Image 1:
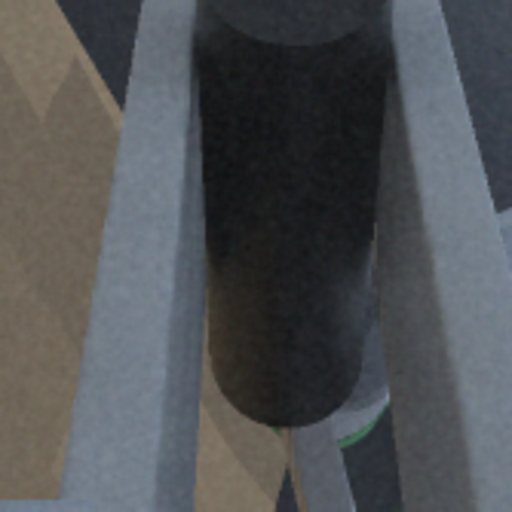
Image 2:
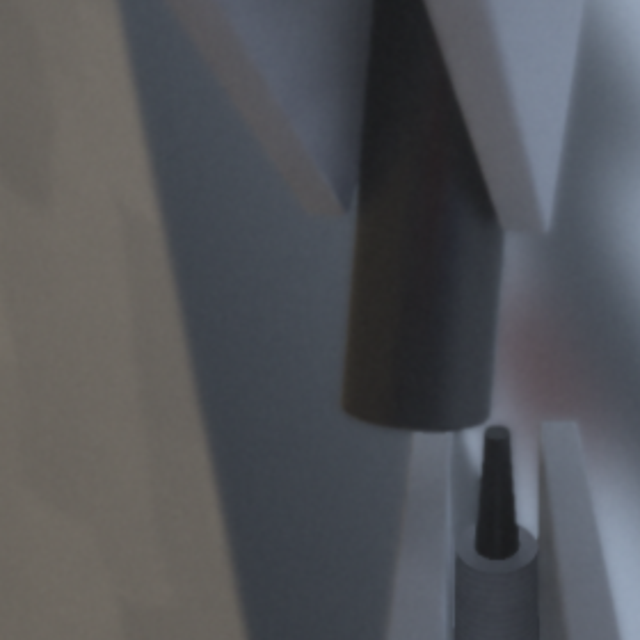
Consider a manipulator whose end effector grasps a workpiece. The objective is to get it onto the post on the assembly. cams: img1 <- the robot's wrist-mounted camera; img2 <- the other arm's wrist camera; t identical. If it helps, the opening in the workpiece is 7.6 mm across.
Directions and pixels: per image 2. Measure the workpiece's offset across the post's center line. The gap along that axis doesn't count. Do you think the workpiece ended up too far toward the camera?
Yes
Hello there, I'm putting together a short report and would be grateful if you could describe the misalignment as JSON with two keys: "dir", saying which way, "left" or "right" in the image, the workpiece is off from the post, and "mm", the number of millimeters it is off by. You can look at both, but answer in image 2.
{"dir": "left", "mm": 5.4}
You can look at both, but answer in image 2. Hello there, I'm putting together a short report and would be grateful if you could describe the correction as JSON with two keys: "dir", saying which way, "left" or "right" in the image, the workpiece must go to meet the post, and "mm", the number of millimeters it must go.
{"dir": "right", "mm": 5.4}
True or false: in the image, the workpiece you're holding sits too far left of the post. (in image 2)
True
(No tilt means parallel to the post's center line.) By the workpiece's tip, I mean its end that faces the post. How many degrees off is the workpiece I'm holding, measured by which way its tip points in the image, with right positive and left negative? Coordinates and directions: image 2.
-5°
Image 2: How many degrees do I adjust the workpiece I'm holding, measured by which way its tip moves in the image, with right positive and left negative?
5°
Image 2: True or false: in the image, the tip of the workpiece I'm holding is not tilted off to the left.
False
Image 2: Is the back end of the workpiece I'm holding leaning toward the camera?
No.
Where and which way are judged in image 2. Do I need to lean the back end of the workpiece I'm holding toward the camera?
Yes.
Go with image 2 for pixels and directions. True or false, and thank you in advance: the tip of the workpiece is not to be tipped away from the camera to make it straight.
False
